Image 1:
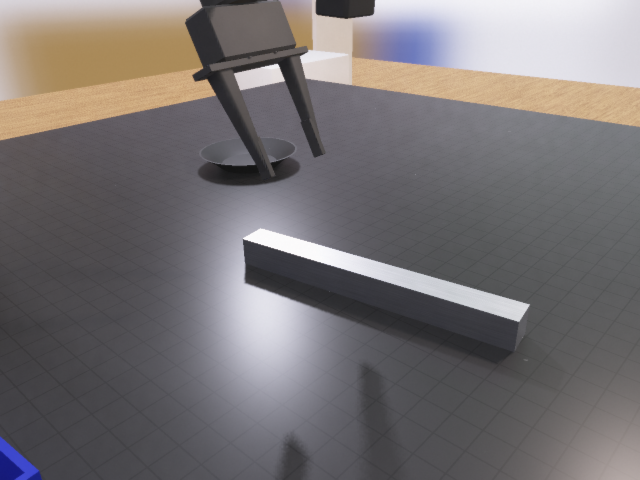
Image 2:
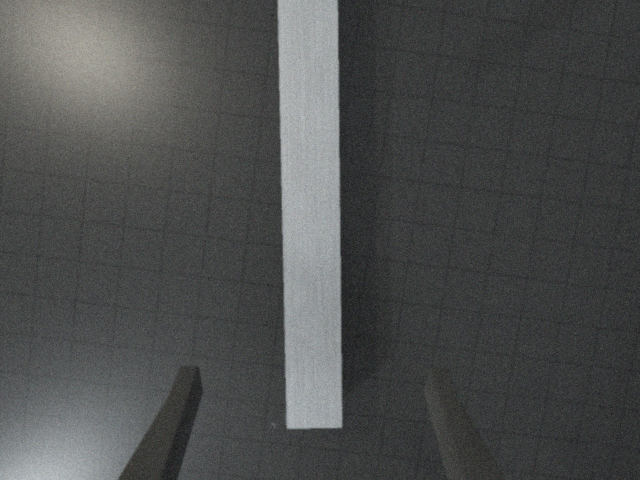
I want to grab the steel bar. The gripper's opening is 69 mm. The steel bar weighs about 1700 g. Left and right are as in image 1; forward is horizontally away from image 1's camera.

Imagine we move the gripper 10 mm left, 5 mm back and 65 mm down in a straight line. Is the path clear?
Yes.
